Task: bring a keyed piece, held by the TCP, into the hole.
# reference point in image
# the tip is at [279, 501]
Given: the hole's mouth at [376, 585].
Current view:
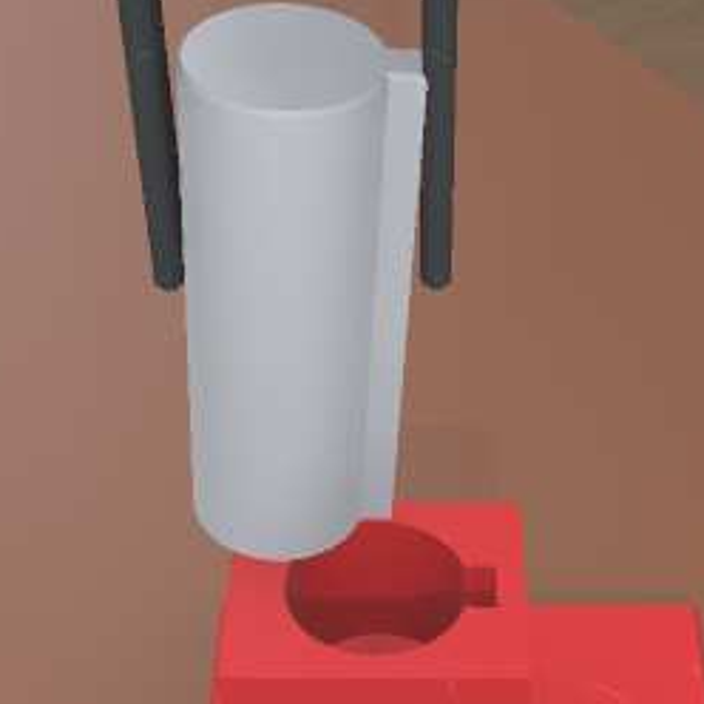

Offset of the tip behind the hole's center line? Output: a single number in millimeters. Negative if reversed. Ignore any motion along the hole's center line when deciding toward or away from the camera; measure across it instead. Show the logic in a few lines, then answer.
Tip at [279, 501], hole at [376, 585]
Gap along the axis ≈ 4.1 mm
Pushed straight in, it lands at [280, 523]
Its miss has a component of 66.5 px away from the viewer
Scale that way ≈ 5.4 px/mm
Offset = 66.5 / 5.4 = 12.3 mm
Answer: 12.3

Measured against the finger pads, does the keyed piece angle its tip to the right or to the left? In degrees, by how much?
4° left

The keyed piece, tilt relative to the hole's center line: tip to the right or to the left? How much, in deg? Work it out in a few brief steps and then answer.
Tip at [279, 501]
50 mm back along its center line: [282, 178]
If it were straight, that would be at [254, 170]
The difference has a component of 28.5 px to the right
At about 9.11 px/mm, that's 28.5 / 9.11 = 3.1 mm
Its tail end leans asin(3.1 / 50) = 4° that way, so its tip points to the left
Answer: 4° left

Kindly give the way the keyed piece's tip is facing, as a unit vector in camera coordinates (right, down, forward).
[-0.05, 0.68, 0.73]
